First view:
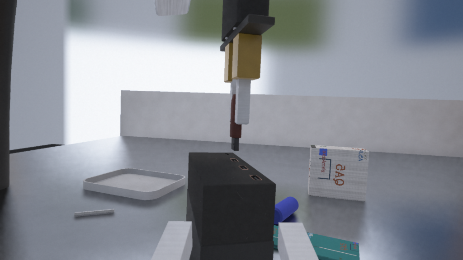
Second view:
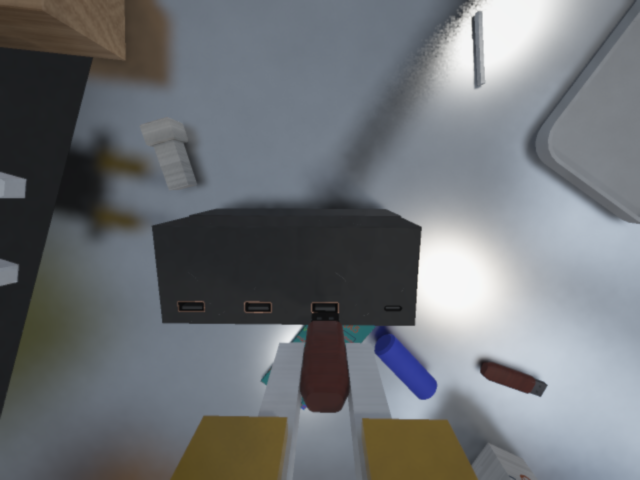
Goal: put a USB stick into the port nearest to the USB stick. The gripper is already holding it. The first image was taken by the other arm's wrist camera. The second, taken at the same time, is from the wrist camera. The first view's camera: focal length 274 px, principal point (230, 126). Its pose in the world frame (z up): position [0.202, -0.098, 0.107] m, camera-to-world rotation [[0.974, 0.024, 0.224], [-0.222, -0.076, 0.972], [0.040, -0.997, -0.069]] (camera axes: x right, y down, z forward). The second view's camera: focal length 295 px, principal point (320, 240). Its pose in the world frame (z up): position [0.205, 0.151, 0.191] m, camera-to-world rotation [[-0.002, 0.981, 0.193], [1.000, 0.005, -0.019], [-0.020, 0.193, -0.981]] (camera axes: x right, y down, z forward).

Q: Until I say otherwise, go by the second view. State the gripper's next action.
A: It's lined up and straight, so guide it straight in.
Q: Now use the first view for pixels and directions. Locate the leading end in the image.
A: (234, 149)
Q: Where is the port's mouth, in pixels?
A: (234, 160)
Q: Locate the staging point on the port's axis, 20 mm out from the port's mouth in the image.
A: (235, 139)
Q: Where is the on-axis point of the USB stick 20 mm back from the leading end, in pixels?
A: (235, 128)
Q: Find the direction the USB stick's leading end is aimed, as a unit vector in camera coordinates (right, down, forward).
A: [-0.04, 1.00, 0.07]
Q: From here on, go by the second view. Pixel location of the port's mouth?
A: (325, 307)
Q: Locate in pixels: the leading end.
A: (325, 317)
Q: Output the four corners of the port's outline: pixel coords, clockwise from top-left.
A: (312, 302), (338, 303), (338, 312), (312, 312)
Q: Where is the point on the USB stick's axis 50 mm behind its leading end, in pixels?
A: (324, 397)
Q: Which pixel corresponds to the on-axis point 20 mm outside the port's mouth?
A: (325, 328)
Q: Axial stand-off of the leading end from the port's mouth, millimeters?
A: 10 mm
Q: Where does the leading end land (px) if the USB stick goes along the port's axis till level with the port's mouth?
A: (325, 308)
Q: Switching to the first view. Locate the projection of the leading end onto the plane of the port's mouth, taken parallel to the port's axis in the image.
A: (234, 160)
